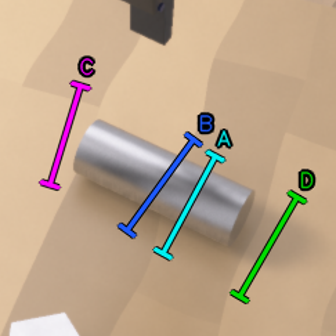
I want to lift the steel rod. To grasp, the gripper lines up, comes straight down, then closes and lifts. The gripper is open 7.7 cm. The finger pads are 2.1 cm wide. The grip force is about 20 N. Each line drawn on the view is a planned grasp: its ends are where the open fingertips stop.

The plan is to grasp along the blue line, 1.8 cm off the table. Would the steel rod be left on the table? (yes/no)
no
